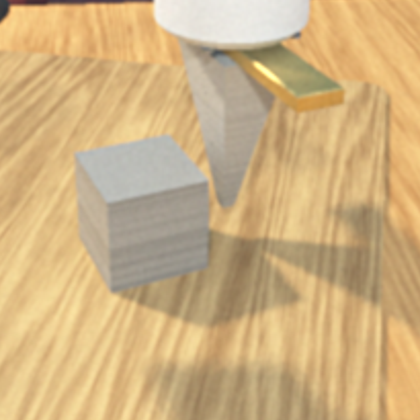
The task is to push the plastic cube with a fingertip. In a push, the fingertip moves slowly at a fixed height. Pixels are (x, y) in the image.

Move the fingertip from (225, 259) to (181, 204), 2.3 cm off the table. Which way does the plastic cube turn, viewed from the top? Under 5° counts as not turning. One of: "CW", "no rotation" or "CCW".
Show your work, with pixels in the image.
In the image, it goes mostly up.
The center of mass is at (140, 210). Projected to the push's height, it's at (140, 204).
The push's line passes right of the center of mass.
Pushing up, right of the center of mass, turns it counterclockwise.
Answer: CCW
